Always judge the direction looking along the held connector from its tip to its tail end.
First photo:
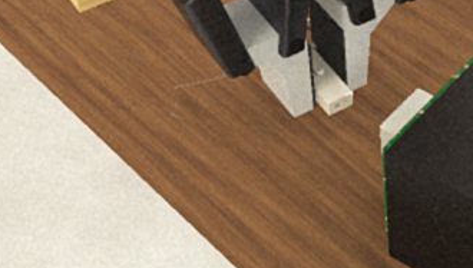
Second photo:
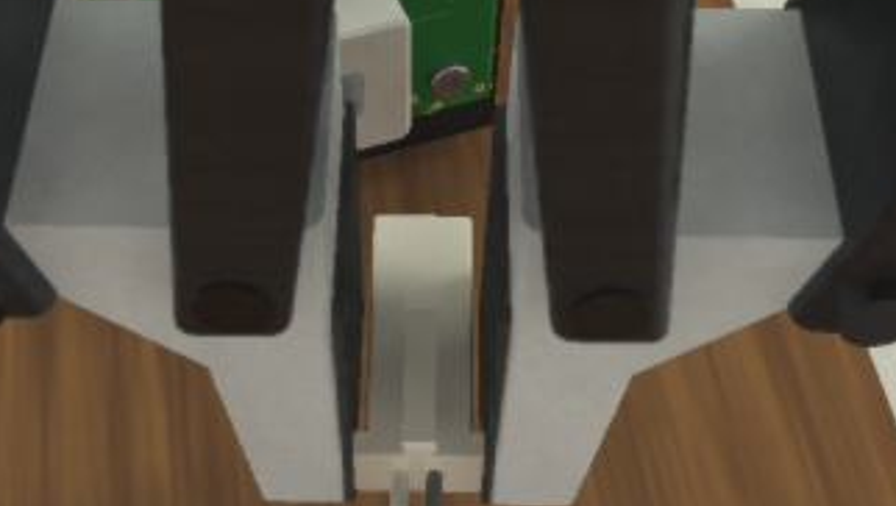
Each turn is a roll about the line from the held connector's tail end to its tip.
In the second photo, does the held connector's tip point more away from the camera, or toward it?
away

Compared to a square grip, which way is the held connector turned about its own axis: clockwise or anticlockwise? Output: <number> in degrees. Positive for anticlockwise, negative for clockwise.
0
